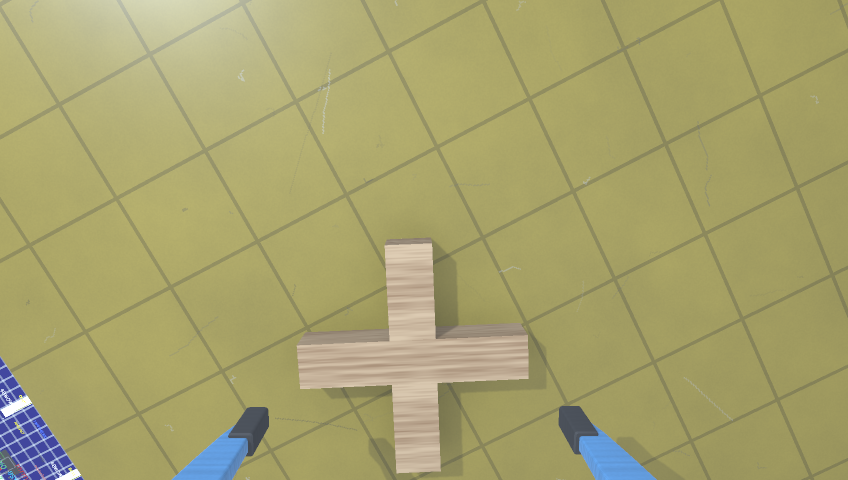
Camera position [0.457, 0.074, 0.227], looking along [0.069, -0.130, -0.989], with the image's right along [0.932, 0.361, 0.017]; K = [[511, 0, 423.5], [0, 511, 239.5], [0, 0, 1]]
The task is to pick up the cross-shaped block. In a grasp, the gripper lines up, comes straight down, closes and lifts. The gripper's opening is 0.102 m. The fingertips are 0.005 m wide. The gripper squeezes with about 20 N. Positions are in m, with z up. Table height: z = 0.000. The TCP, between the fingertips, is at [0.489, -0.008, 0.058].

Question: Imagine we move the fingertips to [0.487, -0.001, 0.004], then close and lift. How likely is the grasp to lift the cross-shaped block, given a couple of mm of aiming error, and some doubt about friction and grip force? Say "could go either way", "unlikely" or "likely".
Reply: could go either way
